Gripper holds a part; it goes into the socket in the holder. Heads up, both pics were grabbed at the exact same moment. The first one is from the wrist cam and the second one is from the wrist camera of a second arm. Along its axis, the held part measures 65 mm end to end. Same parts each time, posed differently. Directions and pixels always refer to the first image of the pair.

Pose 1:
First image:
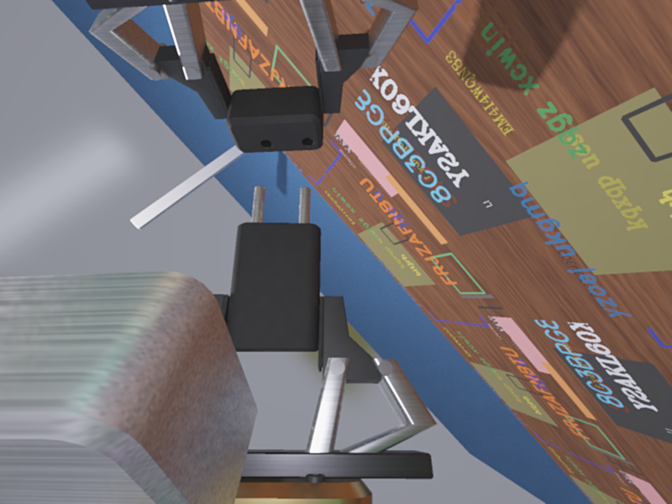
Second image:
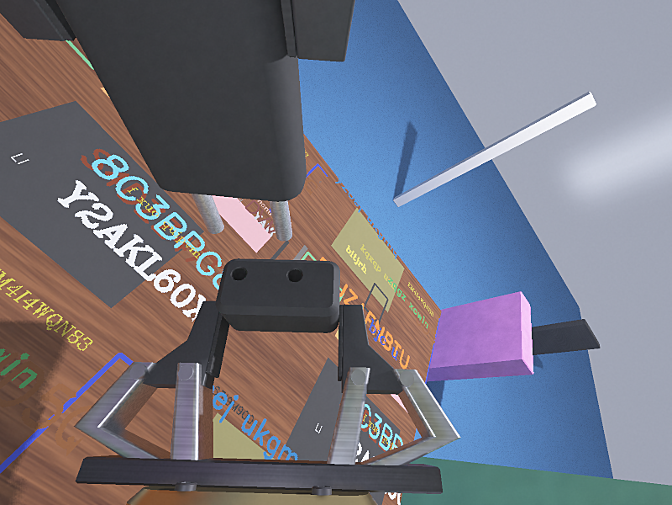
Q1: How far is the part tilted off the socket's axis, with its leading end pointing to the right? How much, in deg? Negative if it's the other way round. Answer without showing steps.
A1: -1
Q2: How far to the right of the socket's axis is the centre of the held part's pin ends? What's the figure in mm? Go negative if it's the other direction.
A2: 0.0
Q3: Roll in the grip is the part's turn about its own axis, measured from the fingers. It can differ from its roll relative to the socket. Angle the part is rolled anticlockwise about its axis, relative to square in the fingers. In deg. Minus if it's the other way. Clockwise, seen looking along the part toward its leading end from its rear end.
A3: -1
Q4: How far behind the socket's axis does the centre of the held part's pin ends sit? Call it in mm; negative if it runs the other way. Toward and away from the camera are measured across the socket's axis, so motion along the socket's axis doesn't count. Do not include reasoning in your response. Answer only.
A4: -0.2
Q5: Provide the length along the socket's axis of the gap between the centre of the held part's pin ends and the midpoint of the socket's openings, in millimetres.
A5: 25.1 mm

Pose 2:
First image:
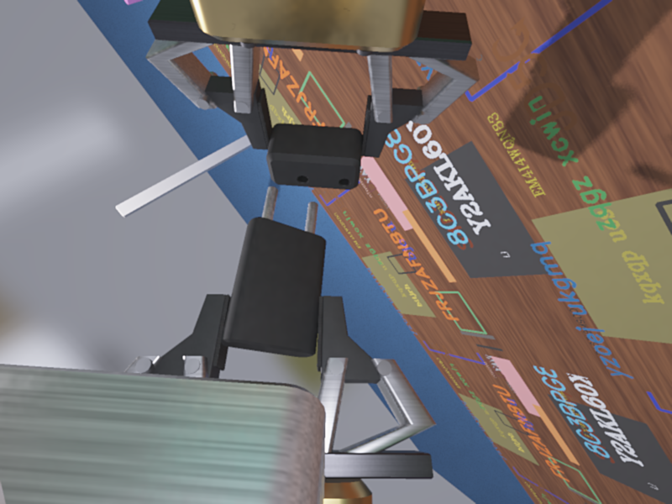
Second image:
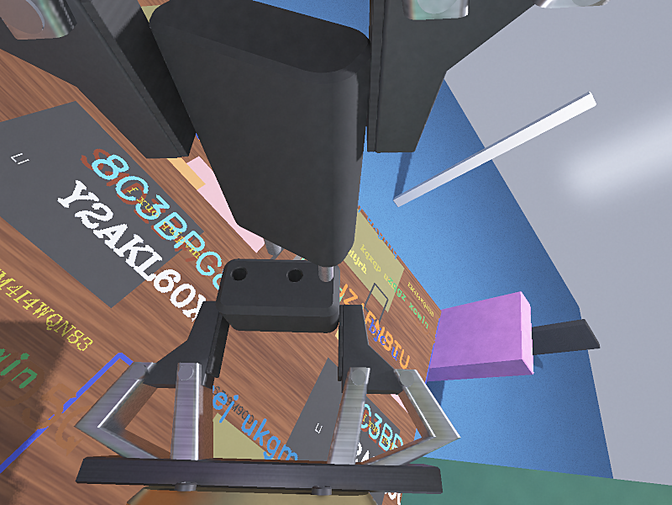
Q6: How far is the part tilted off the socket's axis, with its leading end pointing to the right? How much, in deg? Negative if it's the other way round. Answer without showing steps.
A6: 0
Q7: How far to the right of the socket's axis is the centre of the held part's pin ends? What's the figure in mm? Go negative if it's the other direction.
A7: -12.1
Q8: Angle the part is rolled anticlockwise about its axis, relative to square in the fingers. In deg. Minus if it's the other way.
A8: -27
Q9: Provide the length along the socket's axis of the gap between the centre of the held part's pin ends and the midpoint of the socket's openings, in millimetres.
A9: 10.2 mm

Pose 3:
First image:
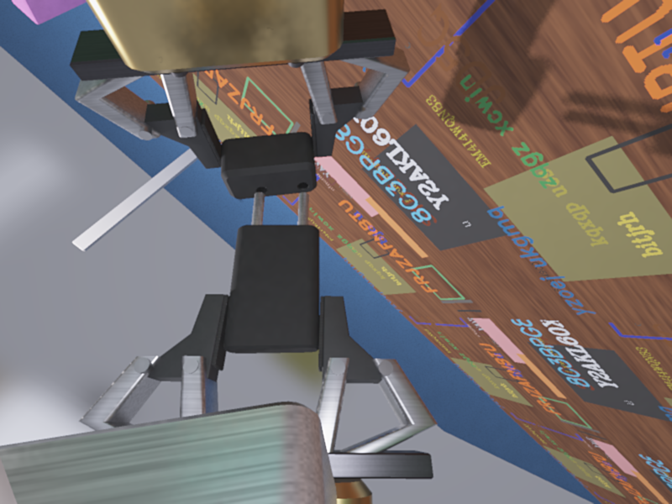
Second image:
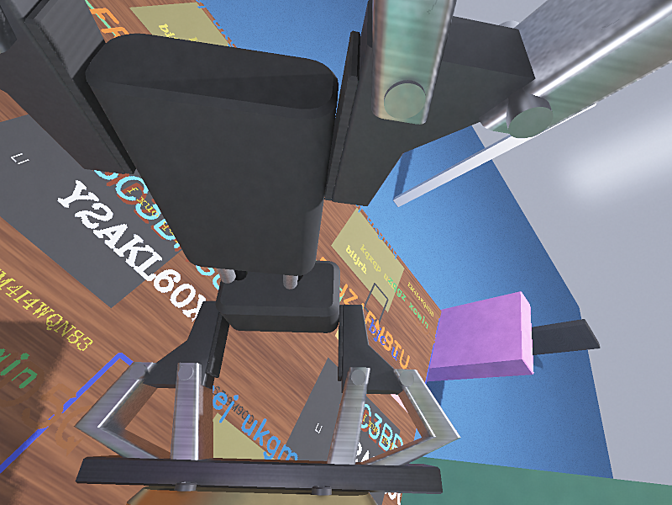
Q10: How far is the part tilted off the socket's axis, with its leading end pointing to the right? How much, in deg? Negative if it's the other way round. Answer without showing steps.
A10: 7
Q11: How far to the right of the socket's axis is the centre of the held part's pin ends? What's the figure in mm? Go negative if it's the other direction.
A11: -0.5
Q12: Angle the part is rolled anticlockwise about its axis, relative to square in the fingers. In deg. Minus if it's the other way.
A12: 0
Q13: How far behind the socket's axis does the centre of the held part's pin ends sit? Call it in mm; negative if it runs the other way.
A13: -6.0
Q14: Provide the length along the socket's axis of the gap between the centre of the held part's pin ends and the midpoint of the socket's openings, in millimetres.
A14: 7.6 mm
